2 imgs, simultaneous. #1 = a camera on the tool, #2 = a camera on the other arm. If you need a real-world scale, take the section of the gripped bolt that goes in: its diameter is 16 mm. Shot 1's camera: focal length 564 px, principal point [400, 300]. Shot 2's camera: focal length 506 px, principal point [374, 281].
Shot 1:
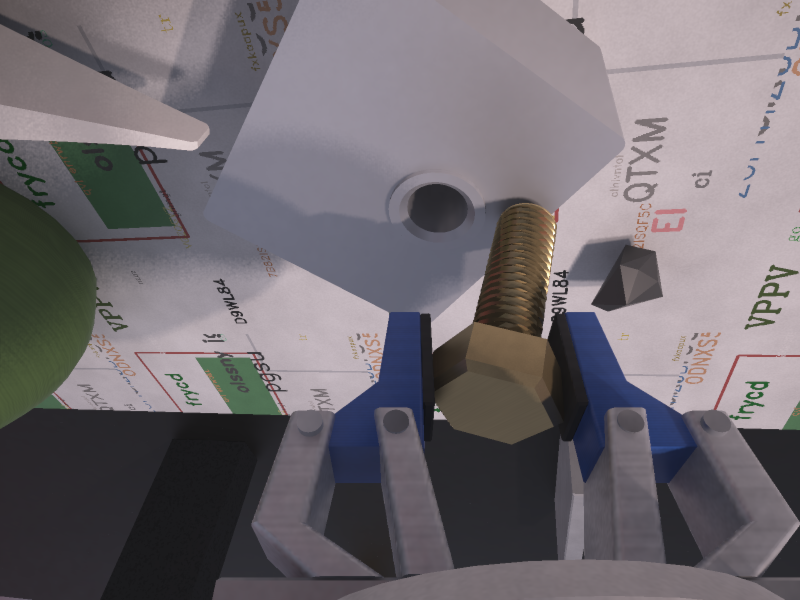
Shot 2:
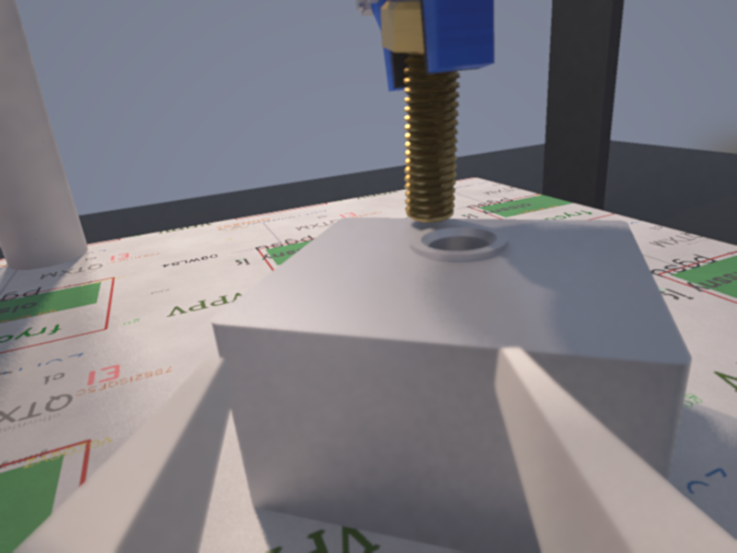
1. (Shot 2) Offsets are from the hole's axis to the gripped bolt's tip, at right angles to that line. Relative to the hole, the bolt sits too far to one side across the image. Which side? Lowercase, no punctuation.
left
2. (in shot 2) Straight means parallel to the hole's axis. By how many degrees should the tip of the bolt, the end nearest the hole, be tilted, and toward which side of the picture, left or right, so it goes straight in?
3° to the right
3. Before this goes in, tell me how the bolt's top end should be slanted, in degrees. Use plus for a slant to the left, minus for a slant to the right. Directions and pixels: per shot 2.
+3°
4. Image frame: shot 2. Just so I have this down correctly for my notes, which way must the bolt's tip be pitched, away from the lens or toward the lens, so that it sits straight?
Toward
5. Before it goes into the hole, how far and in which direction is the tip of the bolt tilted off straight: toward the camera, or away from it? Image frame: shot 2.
8° away from the camera
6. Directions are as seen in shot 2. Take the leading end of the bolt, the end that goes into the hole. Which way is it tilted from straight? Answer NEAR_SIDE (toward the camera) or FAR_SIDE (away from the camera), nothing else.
FAR_SIDE
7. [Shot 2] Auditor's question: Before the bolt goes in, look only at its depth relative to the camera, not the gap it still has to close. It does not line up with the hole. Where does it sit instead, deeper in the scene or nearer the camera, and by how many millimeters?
Deeper in the scene, 23 mm
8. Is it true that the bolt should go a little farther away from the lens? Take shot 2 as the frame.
No
